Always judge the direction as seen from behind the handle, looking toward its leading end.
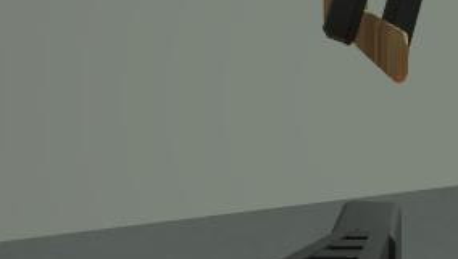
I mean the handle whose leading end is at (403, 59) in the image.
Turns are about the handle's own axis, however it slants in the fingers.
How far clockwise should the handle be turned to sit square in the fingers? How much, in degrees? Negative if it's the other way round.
-21
